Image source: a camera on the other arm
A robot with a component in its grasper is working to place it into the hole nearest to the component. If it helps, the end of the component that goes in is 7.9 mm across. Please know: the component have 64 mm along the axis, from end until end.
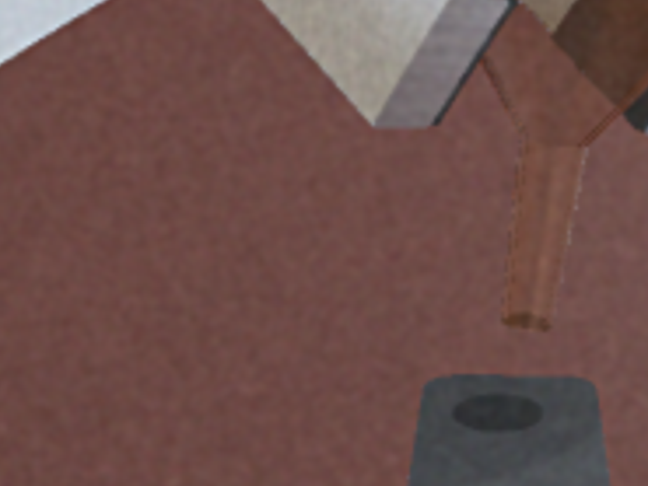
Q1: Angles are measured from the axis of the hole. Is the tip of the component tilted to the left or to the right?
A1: The tip is tilted to the left.
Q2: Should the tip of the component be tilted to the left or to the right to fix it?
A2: The tip should be tilted to the right.
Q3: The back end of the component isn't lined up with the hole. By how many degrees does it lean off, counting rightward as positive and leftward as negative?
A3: +7°
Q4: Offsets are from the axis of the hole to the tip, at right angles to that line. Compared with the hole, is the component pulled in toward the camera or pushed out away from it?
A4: Pushed out
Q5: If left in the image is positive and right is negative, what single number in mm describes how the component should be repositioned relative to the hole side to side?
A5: +3.3 mm
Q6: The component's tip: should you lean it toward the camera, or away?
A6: away
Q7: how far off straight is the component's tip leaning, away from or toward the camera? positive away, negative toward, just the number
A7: -7°
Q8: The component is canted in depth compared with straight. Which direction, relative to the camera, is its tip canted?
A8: Toward the camera
